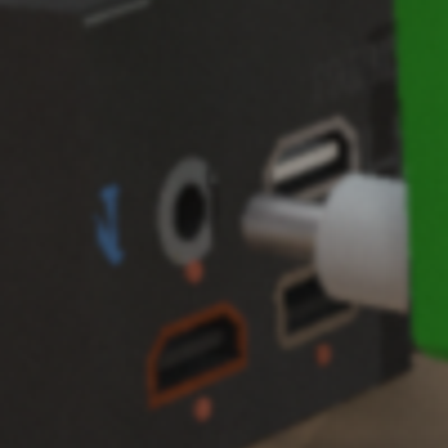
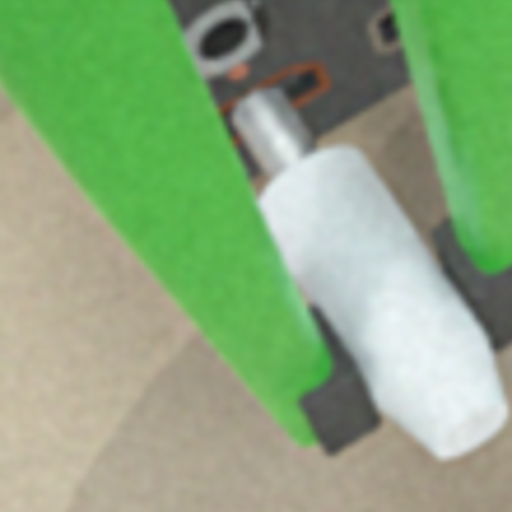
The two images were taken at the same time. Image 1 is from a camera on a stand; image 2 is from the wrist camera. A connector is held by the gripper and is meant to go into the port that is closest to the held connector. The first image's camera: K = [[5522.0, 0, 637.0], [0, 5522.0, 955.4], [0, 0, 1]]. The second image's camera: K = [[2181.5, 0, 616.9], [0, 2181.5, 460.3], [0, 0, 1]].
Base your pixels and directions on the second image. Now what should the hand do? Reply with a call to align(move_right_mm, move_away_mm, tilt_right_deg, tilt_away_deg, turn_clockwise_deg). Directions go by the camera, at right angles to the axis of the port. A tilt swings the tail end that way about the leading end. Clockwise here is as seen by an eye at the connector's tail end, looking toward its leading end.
align(1.2, 0.4, 1, -2, 0)
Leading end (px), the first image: [252, 220]
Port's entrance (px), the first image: [188, 212]
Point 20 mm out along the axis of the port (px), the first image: [366, 233]
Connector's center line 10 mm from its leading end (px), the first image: [341, 236]
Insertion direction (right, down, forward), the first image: [-0.87, -0.16, 0.47]
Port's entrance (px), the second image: [223, 38]
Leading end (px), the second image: [253, 102]
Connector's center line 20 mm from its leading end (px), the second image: [359, 261]
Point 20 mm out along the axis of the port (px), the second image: [328, 187]
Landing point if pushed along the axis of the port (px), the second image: [212, 43]
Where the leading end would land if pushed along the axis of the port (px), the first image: [181, 212]
